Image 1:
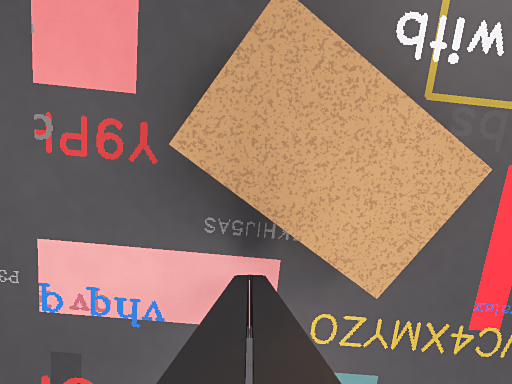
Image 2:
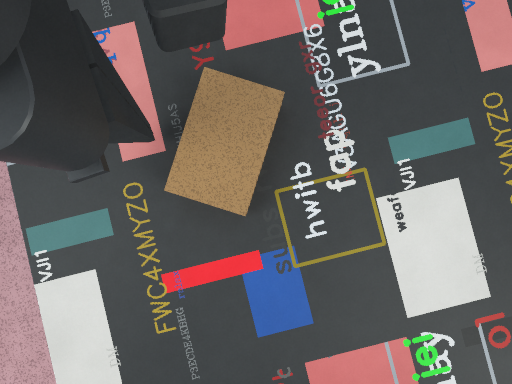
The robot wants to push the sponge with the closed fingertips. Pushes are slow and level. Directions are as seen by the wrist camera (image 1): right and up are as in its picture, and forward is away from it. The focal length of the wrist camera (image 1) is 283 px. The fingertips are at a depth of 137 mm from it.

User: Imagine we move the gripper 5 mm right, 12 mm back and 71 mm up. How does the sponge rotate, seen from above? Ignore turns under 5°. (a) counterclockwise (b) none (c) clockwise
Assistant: c

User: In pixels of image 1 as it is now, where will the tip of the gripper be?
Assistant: [260, 125]

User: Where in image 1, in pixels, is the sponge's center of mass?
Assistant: [323, 155]

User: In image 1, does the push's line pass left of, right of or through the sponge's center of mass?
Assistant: Left of it

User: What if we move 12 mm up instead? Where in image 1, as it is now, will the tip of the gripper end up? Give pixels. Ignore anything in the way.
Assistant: [249, 253]

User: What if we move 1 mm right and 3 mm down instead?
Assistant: [252, 284]

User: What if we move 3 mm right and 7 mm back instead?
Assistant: [255, 283]
